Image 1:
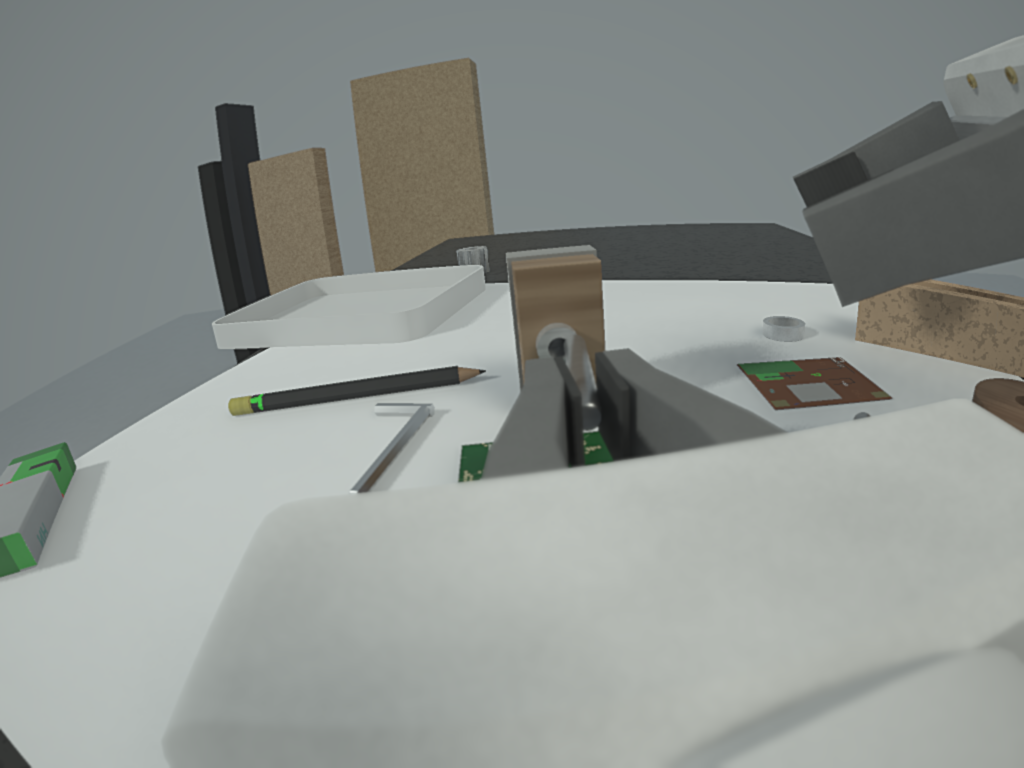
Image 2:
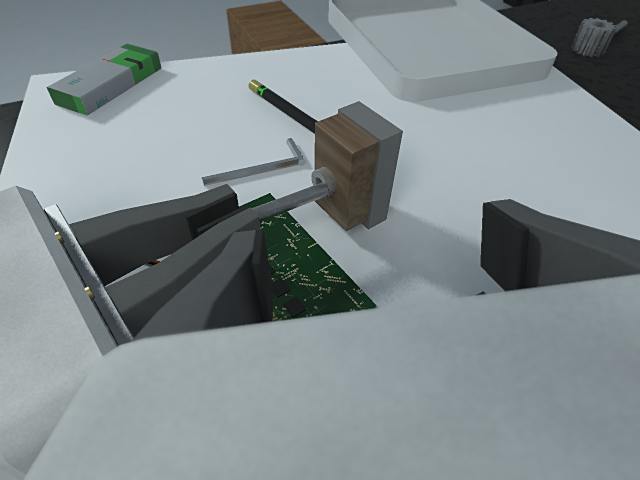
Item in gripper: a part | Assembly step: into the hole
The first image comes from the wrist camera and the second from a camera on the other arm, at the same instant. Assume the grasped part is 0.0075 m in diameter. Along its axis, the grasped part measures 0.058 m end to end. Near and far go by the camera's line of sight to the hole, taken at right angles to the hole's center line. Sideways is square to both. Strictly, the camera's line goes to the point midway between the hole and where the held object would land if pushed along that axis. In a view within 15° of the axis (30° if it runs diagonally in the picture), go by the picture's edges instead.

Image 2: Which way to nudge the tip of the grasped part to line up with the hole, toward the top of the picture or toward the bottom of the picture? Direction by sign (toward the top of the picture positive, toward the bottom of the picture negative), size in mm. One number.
3.4

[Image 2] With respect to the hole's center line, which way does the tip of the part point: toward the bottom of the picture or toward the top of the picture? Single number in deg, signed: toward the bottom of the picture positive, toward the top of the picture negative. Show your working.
Tip at (325, 188)
30 mm back along its center line: (273, 208)
If it were straight, that would be at (276, 212)
The difference has a component of 4.4 px toward the top of the picture
At about 2.05 px/mm, that's 4.4 / 2.05 = 2.1 mm
Its rear end leans asin(2.1 / 30) = 4° that way, so its tip points toward the bottom of the picture
=> 4

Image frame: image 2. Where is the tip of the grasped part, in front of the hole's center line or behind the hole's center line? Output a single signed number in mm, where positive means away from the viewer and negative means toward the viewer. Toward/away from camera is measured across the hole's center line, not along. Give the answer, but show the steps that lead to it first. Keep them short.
Image 2: tip at (325, 188), hole at (319, 184)
Image 1: tip at (574, 344), hole at (559, 348)
Let g be the gap along the axis, d the offset away from image 2's camera, and s the offset downward in image 2
s ≈ 3.4 mm
In image 2 it looks -1.6 mm out along the axis: 0.89 g + 0.46 d = -1.6
In image 1 it looks 5.5 mm across the axis (right is positive): -0.86 d + 0.51 s = 5.5
Solving: g = 0.5 mm, d = -4.4 mm
=> -4.4

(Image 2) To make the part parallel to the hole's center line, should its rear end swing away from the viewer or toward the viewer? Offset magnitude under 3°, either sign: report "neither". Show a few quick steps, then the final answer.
If it were straight, the part would be seen about 62° from end-on
It's seen about 66° from end-on
Its rear end leans 66 - 62 = 4° away from the viewer, so its tip points toward the viewer
=> toward
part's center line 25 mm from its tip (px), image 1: (579, 370)
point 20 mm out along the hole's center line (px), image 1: (567, 368)
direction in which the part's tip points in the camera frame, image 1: [0.05, -0.38, 0.92]
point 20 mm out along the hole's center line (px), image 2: (287, 199)
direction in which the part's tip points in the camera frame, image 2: [0.86, -0.36, 0.36]
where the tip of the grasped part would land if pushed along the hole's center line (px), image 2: (325, 188)
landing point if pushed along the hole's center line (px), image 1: (574, 344)

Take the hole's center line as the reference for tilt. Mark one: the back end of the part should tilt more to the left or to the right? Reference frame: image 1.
right

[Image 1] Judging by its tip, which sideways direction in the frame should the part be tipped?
Left
